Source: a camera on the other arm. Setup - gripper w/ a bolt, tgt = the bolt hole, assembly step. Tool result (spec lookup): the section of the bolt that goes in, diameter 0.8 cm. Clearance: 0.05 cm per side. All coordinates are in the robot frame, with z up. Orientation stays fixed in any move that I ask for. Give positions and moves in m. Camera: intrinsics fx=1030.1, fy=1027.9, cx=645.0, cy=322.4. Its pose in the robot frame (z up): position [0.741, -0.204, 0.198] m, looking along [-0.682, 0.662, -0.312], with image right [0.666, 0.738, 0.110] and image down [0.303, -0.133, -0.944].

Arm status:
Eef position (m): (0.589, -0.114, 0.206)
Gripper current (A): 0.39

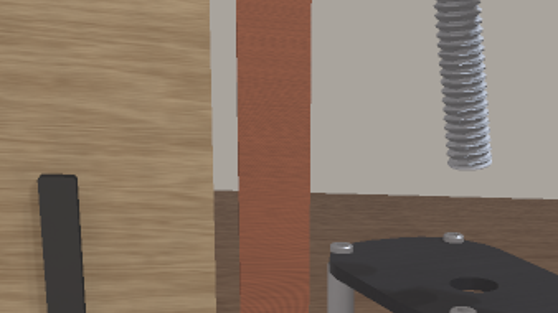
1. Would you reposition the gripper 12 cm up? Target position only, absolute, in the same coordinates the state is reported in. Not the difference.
(0.589, -0.114, 0.326)

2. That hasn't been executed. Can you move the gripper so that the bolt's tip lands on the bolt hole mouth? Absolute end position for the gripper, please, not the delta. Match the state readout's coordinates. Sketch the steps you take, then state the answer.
Now at (0.589, -0.114, 0.206)
Move by (0.002, 0.001, -0.022)
x: 0.589 + 0.002 = 0.591
y: -0.114 + 0.001 = -0.113
z: 0.206 - 0.022 = 0.184
So: (0.591, -0.113, 0.184)
